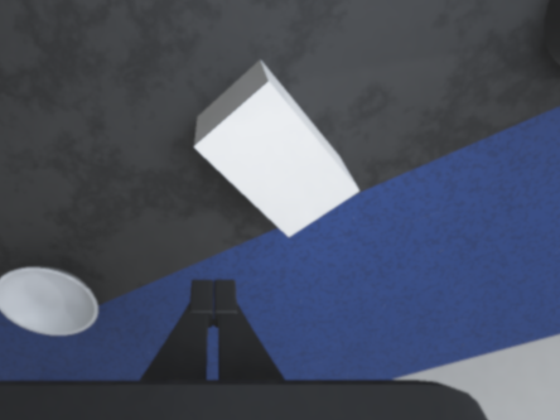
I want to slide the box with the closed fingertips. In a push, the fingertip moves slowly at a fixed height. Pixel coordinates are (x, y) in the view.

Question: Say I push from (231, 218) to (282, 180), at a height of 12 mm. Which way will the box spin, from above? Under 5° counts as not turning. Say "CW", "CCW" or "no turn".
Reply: CCW

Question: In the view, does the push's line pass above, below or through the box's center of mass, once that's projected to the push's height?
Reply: Below it

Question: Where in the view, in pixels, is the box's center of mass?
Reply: (275, 152)

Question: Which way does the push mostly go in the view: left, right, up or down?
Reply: right
